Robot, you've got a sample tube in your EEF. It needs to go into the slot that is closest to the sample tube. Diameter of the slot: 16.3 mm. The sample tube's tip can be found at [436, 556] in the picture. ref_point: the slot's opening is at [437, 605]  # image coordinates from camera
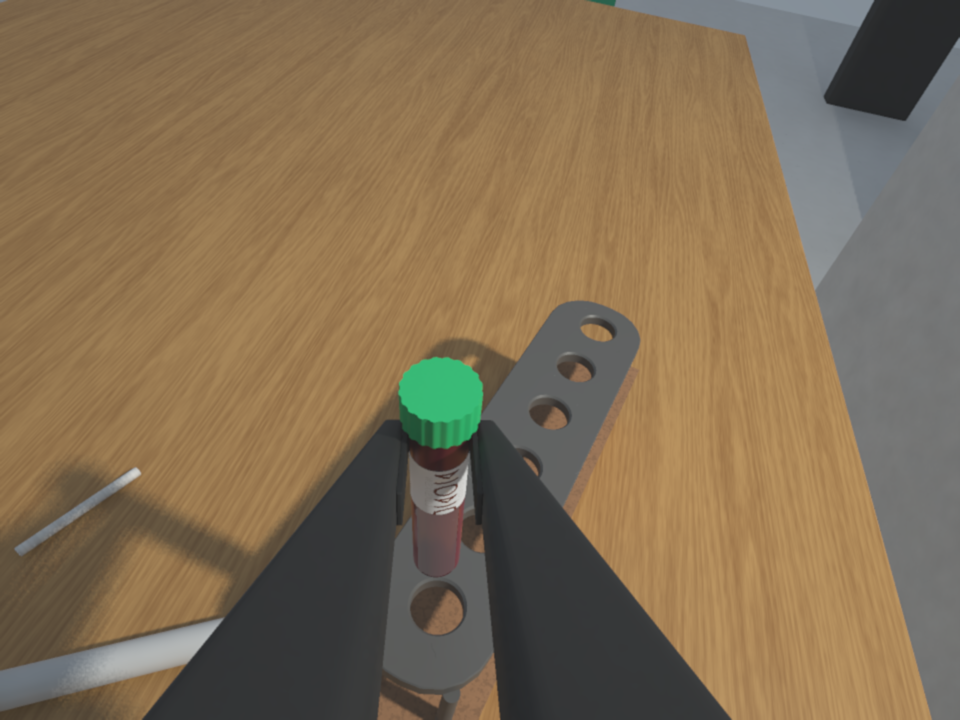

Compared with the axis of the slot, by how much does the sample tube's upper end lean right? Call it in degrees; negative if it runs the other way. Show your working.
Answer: Tip at [436, 556]
50 mm back along its center line: [439, 456]
If it were straight, that would be at [455, 449]
The difference has a component of 14.4 px left
At about 4.58 px/mm, that's 14.4 / 4.58 = 3.1 mm
Its upper end leans asin(3.1 / 50) = 4° that way, so its tip points right
Answer: -4
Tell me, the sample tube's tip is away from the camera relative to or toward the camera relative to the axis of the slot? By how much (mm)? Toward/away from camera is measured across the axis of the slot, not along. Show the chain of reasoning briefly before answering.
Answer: Tip at [436, 556], slot at [437, 605]
Gap along the axis ≈ 22.3 mm
Pushed straight in, it lands at [430, 590]
Its miss has a component of 13.1 px away from the camera
Scale that way ≈ 3.28 px/mm
Offset = 13.1 / 3.28 = 4.0 mm
Answer: away, 4.0 mm
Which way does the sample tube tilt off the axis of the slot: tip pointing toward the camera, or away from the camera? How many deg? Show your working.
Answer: Tip at [436, 556]
50 mm back along its center line: [439, 456]
If it were straight, that would be at [455, 449]
The difference has a component of 9.8 px toward the camera
At about 3.75 px/mm, that's 9.8 / 3.75 = 2.6 mm
Its upper end leans asin(2.6 / 50) = 3° that way, so its tip points away from the camera
Answer: away, 3°
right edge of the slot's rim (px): [464, 610]
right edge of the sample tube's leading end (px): [456, 559]
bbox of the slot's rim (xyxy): [410, 579, 464, 633]
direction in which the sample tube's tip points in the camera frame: [-0.06, 0.67, 0.74]
